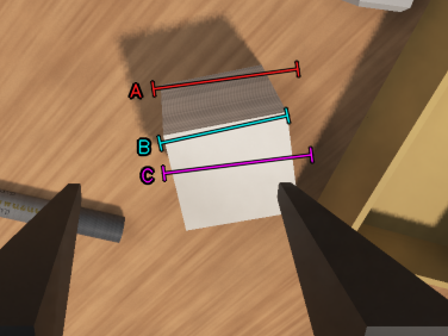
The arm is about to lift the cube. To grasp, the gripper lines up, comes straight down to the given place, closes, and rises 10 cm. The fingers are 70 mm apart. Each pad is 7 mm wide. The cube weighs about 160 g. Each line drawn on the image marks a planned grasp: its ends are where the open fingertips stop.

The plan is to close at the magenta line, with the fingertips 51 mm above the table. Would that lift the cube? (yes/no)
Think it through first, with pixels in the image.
Open fingertips: (163, 173) and (311, 154)
Way in: clear.
The fingers overlap it by 5 mm from their tips.
Width at the pads: 55 mm
Once gripped, the pads press on it head-on.
Weight: about 160 g
Center of mass: (225, 144), 3 mm horizontally from the middle of where it's gripped
The pads can hold that.
Answer: yes
